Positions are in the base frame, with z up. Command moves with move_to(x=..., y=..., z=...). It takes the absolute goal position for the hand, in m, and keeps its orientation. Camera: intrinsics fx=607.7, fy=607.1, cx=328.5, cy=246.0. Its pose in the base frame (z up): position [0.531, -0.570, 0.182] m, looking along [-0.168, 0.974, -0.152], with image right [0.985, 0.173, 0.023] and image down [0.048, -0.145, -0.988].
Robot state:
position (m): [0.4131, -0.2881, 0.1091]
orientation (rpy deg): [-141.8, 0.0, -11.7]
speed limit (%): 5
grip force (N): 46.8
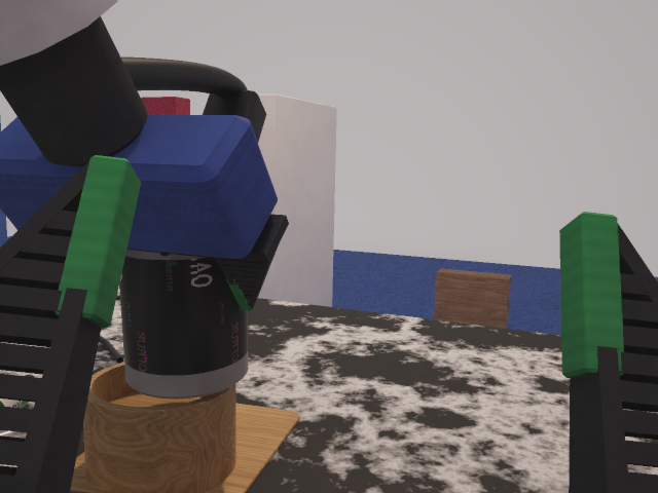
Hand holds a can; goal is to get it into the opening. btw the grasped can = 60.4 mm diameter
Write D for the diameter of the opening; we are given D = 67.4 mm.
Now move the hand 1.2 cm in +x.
move_to(x=0.4251, y=-0.2881, z=0.1091)
